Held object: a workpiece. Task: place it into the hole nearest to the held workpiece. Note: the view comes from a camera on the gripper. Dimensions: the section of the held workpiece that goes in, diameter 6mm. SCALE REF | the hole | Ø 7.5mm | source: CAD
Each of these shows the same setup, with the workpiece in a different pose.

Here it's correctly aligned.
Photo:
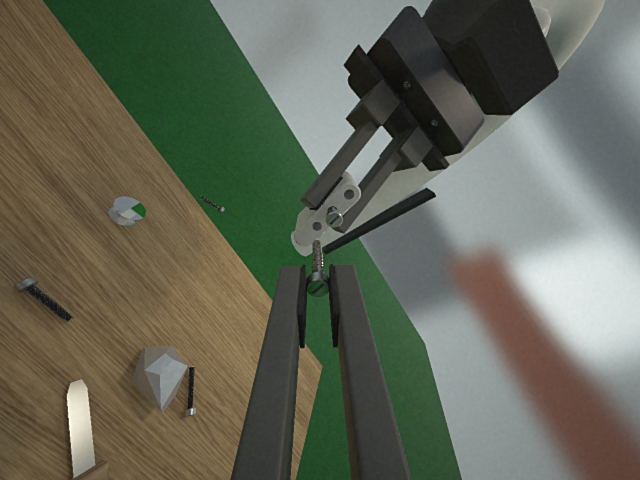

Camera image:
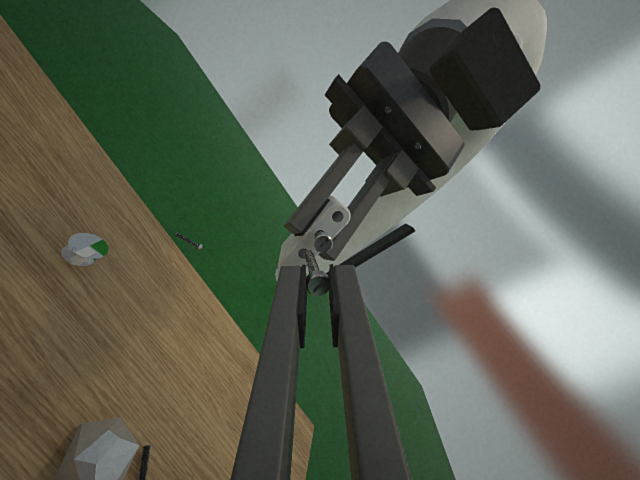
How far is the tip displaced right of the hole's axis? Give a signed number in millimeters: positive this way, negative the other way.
3.6

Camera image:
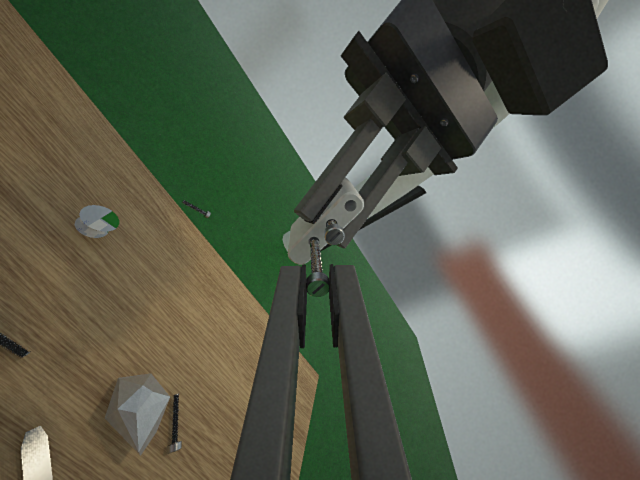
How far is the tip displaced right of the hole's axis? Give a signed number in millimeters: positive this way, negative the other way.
0.4

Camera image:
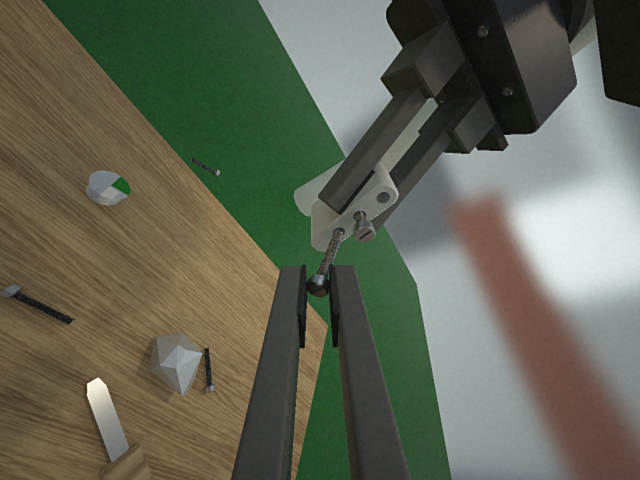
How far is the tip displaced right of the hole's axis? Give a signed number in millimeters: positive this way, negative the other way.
-0.3

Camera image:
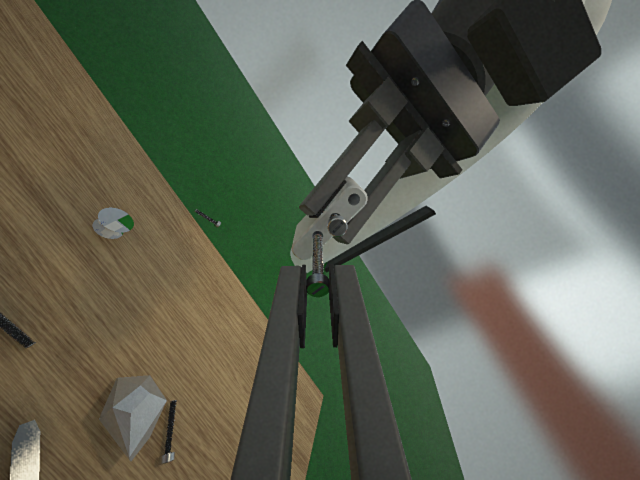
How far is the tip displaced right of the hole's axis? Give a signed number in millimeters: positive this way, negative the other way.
0.1

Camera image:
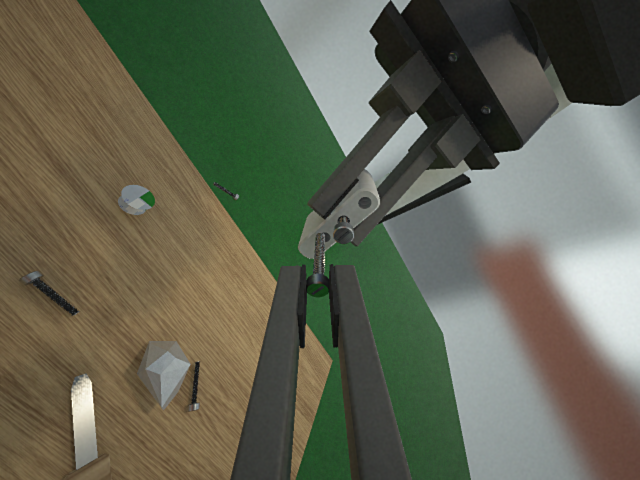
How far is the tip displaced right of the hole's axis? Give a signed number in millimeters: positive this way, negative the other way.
-2.7
